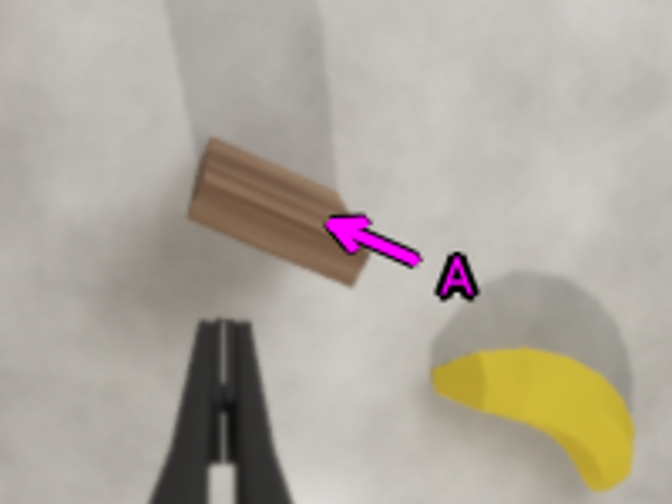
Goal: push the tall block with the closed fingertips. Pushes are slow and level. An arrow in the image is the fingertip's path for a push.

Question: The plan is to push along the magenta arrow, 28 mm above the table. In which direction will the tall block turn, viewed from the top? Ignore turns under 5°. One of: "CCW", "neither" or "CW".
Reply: neither
